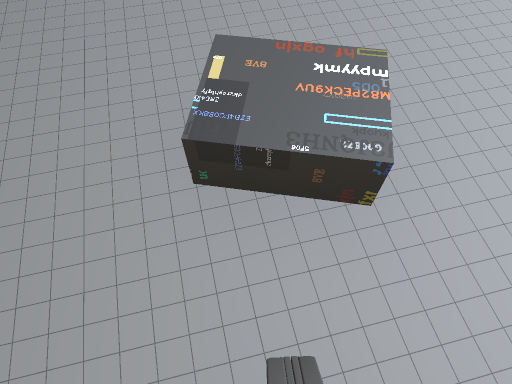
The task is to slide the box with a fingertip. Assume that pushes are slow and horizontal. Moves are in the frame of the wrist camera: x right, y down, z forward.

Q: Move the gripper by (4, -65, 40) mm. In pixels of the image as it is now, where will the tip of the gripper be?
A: (291, 150)

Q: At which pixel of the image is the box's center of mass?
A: (290, 116)

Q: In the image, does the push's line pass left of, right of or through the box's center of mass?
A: Through it

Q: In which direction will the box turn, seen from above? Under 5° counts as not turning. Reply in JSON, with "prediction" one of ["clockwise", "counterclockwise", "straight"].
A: {"prediction": "straight"}
